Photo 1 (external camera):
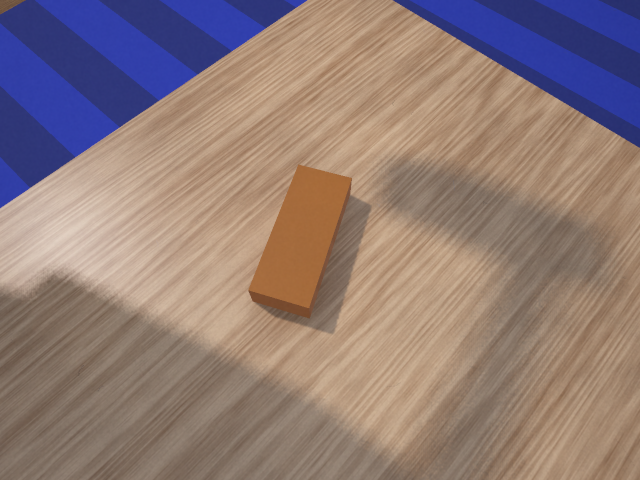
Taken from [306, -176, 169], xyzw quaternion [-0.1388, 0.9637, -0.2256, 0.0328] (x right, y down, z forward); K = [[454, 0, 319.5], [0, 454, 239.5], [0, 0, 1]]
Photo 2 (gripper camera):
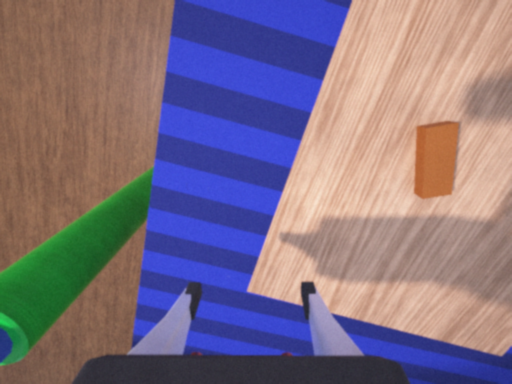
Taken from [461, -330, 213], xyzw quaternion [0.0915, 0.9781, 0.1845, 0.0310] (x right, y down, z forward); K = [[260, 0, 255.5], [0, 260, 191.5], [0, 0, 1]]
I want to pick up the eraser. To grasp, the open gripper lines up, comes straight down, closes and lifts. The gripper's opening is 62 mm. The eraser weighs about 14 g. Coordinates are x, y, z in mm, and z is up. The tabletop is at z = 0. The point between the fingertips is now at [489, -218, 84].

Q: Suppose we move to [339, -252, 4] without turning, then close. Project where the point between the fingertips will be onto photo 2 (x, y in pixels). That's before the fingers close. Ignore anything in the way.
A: [428, 160]

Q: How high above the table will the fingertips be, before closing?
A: 4 mm

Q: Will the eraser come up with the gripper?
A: Yes

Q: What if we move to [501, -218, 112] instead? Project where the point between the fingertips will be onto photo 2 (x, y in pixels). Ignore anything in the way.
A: [227, 328]

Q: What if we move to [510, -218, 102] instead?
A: [214, 314]
